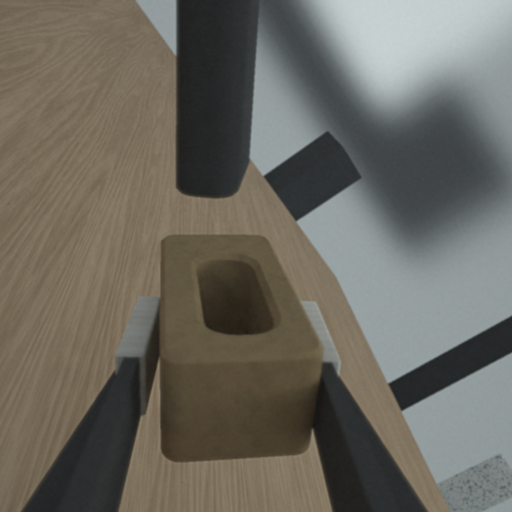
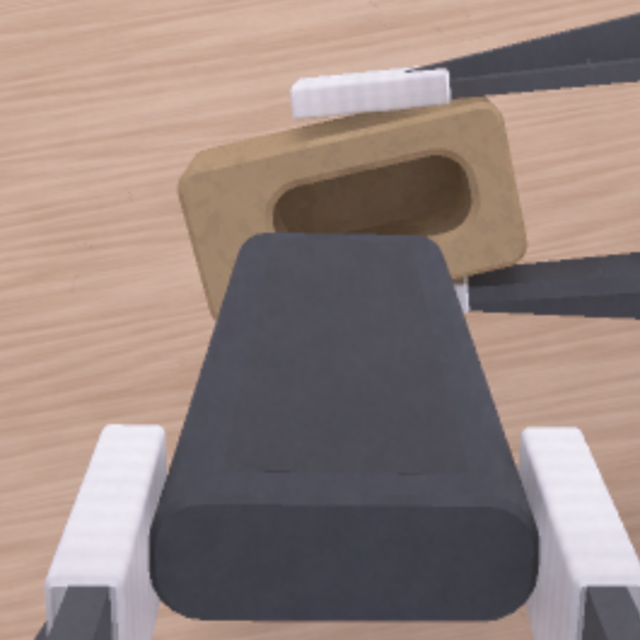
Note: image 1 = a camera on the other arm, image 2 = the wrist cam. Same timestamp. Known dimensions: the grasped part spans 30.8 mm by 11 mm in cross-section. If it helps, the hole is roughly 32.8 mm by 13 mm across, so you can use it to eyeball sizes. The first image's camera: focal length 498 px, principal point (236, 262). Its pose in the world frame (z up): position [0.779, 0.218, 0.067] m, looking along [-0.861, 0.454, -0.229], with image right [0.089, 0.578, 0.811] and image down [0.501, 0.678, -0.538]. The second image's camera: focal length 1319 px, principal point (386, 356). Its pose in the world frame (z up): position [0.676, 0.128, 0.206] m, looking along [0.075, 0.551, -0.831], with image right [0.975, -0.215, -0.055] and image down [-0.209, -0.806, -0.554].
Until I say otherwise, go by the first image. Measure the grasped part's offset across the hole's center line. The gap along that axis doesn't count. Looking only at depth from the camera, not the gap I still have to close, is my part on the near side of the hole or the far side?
It's on the far side.

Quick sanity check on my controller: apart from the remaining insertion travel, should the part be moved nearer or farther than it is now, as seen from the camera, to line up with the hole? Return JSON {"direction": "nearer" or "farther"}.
{"direction": "nearer"}

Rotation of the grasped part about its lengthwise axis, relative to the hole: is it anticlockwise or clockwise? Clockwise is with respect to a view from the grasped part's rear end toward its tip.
clockwise

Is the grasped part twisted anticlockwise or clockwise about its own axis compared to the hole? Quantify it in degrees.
clockwise, 13.9°

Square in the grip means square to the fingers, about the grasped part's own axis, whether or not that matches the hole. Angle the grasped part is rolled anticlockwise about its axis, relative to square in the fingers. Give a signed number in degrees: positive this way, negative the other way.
0.0
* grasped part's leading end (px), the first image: (216, 176)
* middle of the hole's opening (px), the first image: (231, 287)
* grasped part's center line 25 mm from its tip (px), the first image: (221, 35)
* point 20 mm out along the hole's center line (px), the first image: (237, 191)
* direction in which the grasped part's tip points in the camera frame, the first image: [-0.05, 0.91, 0.41]
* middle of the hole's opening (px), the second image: (372, 211)
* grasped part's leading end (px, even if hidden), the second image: (341, 269)
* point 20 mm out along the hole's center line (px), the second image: (376, 236)
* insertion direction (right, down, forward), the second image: [-0.04, -0.30, 0.95]
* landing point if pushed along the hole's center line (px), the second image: (340, 239)
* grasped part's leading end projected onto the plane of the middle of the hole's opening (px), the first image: (212, 274)
